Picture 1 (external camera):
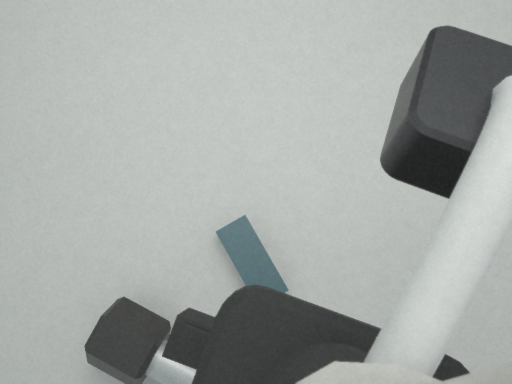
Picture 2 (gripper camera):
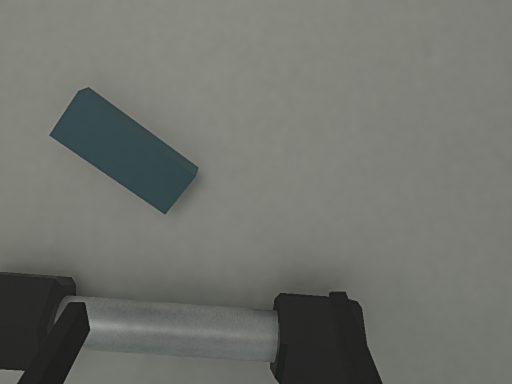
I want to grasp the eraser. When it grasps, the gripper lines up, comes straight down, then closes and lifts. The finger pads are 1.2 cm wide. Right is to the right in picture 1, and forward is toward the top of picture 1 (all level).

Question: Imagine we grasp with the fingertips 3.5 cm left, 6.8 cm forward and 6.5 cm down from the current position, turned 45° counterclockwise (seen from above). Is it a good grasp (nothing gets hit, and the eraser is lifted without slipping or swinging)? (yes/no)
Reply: yes
